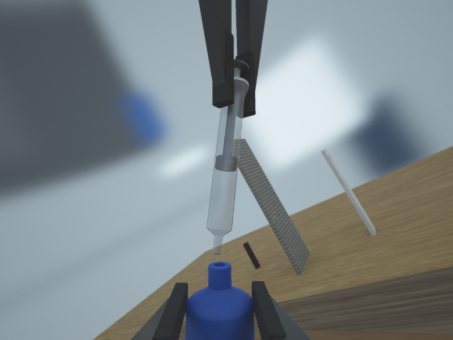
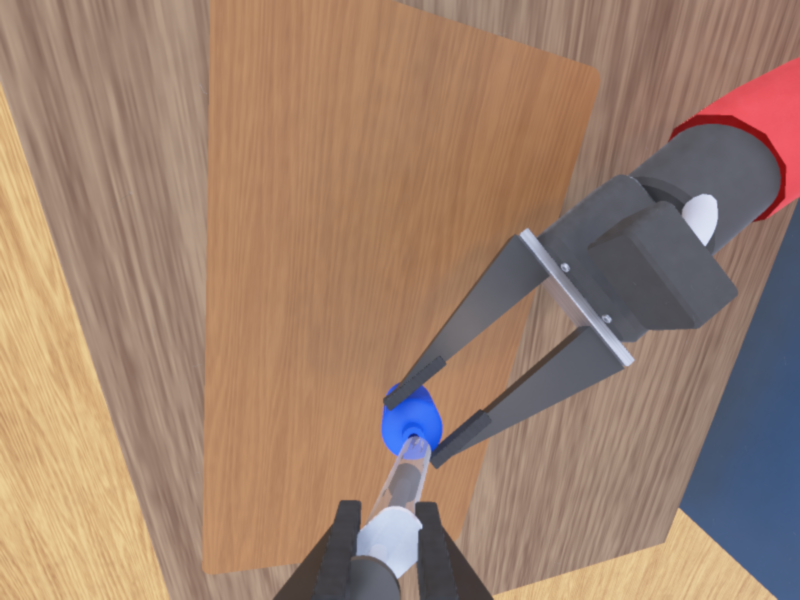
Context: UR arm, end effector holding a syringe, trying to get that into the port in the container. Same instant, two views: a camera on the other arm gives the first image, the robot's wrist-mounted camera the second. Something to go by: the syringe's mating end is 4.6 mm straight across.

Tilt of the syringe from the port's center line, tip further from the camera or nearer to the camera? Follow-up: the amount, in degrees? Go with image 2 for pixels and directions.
2° further

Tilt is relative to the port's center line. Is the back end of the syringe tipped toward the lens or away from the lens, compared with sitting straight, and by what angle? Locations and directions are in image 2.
Toward the lens, 2°

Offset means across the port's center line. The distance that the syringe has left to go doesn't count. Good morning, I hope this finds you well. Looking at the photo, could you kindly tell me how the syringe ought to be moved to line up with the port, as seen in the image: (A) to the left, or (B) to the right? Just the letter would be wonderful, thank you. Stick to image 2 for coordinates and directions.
A

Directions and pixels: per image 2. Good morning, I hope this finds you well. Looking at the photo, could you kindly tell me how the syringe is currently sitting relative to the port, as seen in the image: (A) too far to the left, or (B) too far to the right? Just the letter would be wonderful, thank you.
B

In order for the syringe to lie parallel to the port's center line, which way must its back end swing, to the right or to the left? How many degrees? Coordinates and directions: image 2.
10° right

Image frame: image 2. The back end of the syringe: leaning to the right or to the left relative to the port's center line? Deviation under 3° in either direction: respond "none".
left

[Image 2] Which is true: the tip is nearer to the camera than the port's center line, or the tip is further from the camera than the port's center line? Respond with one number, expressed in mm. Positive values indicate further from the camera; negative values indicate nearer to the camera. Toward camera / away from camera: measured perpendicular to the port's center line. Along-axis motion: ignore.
0.5
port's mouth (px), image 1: [219, 264]
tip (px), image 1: [216, 253]
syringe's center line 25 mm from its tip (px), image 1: [222, 202]
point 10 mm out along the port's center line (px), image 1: [219, 243]
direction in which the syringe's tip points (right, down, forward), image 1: [-0.10, 0.97, -0.23]
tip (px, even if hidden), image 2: [419, 443]
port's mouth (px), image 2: [413, 439]
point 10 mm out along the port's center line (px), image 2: [414, 445]
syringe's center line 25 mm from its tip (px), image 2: [412, 461]
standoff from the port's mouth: 5.7 mm
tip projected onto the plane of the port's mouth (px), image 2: [418, 439]
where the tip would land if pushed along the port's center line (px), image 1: [216, 266]

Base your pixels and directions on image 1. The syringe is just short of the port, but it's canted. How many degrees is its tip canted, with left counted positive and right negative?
+7°

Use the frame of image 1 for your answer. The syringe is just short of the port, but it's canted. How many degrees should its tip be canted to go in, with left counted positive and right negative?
-7°

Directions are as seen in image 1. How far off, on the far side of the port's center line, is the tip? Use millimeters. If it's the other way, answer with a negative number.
-1.8

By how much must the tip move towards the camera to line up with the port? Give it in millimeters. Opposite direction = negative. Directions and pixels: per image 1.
-1.8
